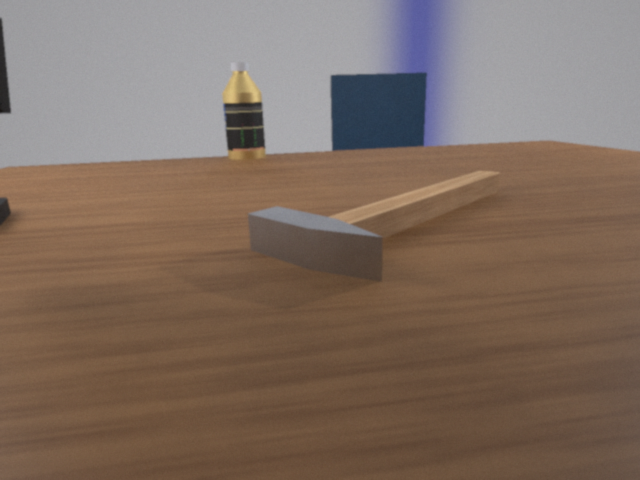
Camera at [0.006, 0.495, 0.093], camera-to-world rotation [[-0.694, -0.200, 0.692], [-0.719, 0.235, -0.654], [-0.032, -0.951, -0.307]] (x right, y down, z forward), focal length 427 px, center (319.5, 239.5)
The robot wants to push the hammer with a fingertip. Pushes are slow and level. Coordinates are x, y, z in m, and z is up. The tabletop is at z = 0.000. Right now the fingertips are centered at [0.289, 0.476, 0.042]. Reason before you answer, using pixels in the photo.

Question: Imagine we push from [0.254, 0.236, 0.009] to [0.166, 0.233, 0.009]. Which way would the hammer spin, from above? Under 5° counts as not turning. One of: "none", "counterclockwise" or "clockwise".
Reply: Center of mass: [327, 232]
Path: [339, 203] to [430, 219]
Looking along the push, its line passes 0.076 m left of the center of mass.
Pushing on the left turns it clockwise.
Answer: clockwise
